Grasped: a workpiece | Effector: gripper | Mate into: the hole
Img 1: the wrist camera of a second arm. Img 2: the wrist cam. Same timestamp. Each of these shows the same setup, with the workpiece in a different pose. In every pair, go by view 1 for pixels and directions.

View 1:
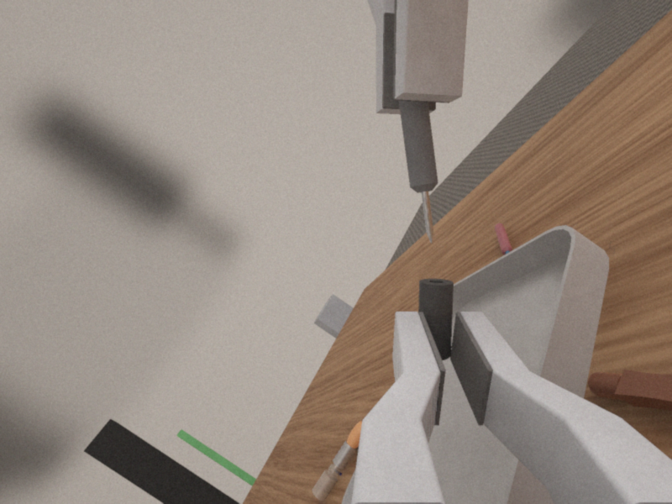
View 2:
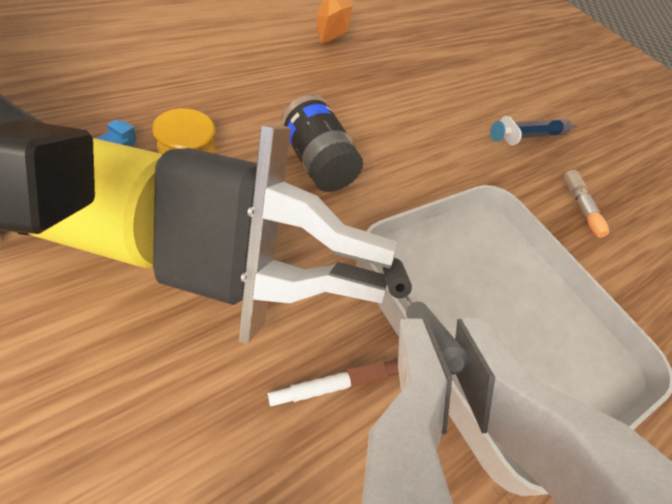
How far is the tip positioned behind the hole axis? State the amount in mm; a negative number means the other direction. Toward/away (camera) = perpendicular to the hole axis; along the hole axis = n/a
-0.7
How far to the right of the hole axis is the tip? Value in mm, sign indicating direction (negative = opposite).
-1.8

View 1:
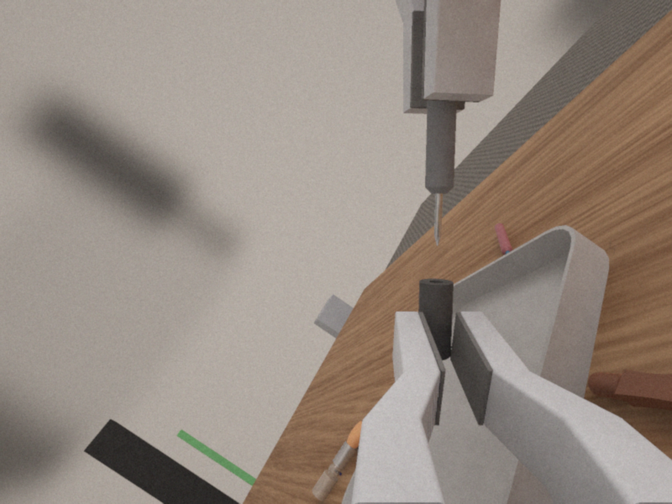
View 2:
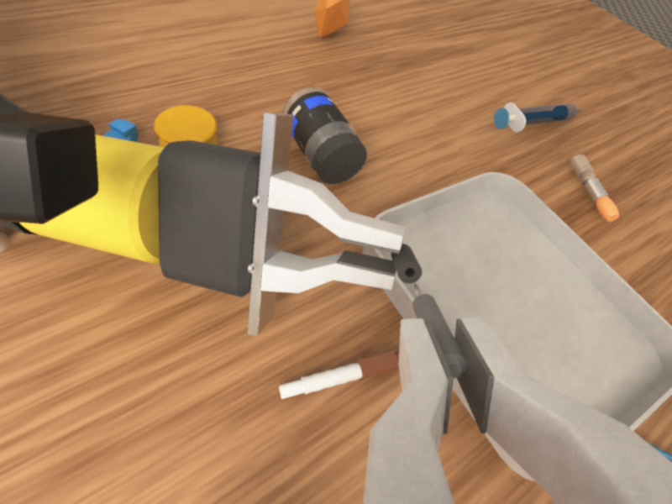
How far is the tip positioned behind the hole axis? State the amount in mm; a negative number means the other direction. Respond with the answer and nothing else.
0.0
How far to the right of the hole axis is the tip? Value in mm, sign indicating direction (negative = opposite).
0.0

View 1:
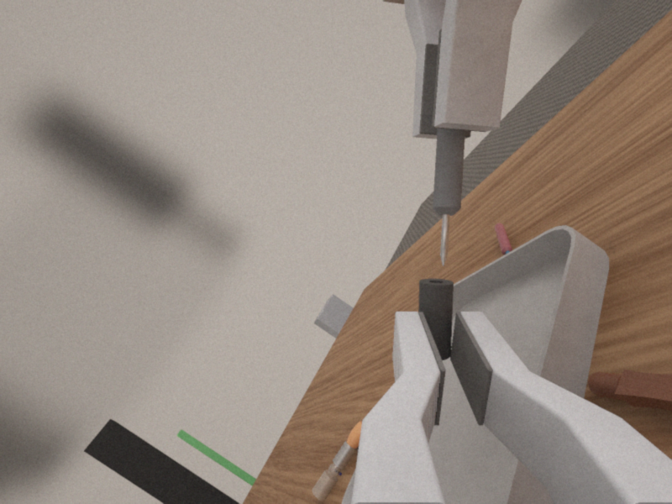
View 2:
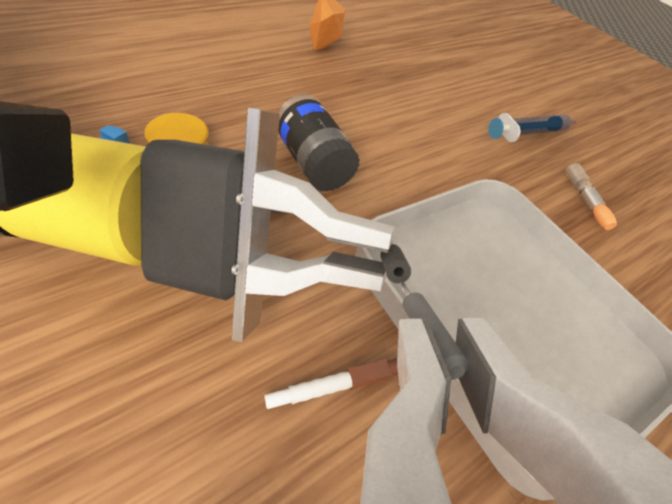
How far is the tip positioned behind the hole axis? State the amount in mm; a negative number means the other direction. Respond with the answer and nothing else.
+0.8
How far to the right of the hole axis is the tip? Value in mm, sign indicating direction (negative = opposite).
+2.0

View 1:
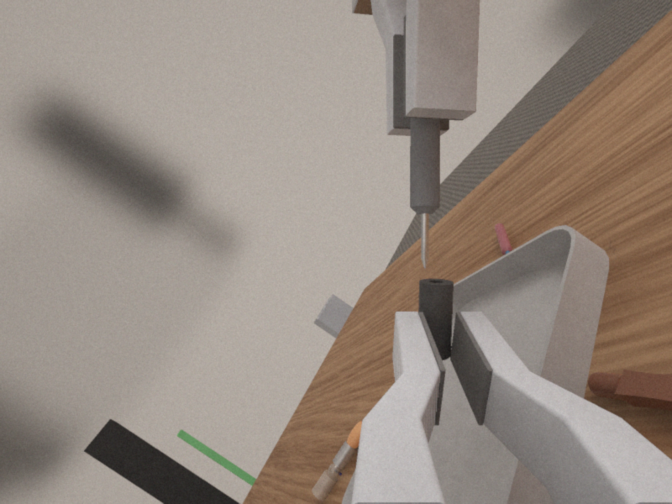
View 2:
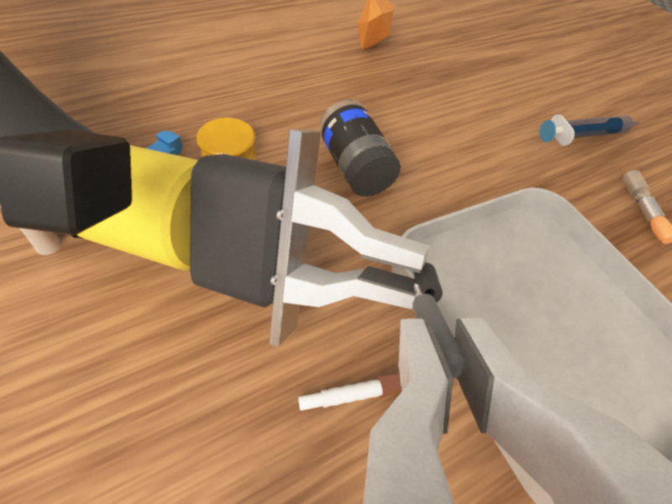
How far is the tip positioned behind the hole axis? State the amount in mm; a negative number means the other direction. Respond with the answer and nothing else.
-9.1
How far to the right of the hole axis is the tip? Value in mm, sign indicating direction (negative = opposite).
-3.5

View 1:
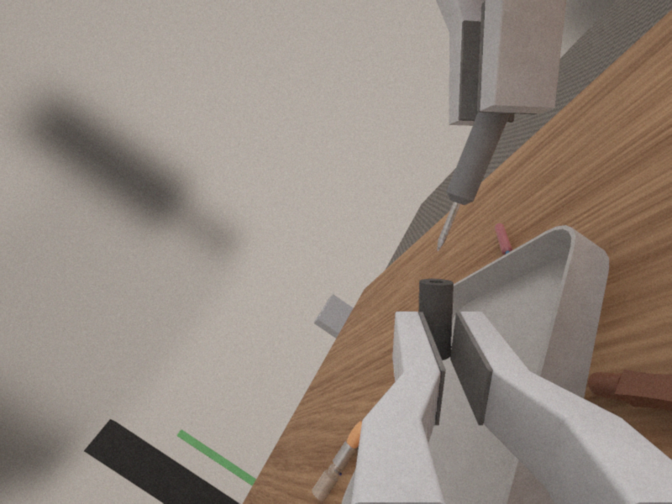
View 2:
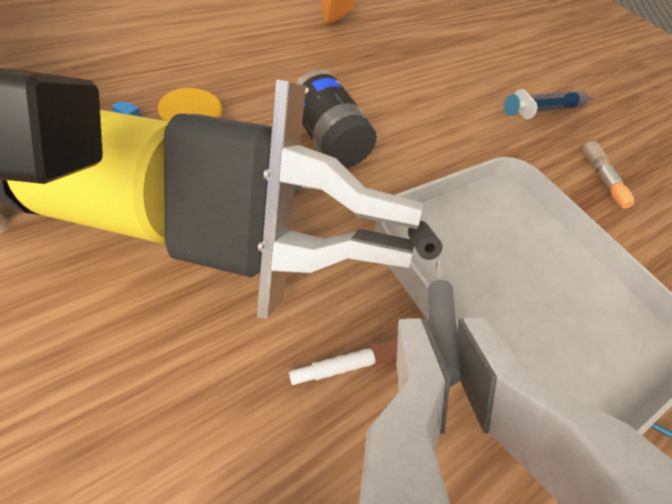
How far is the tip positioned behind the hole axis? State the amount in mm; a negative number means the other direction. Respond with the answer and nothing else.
+1.5
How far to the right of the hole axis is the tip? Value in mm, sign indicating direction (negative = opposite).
+0.1

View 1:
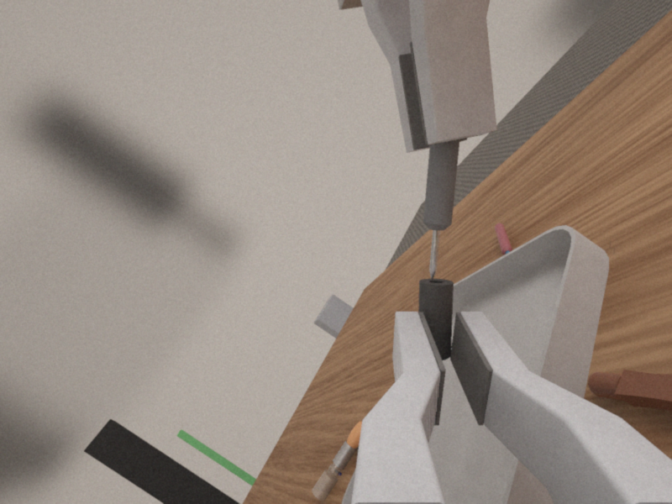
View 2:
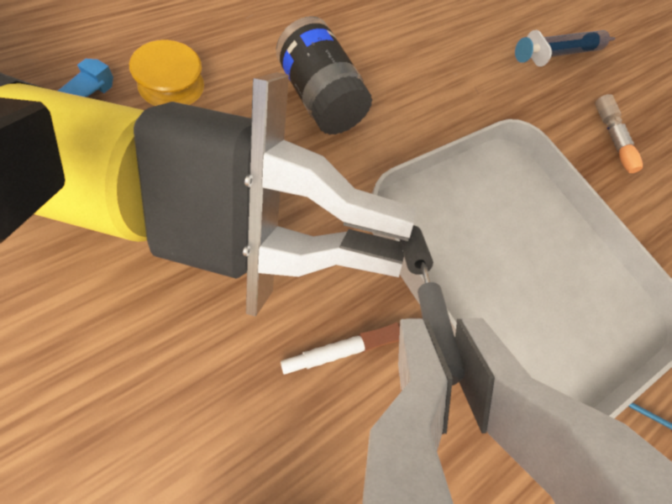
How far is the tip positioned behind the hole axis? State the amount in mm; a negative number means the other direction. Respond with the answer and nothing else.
+0.4
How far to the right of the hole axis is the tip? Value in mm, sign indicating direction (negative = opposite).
-1.3
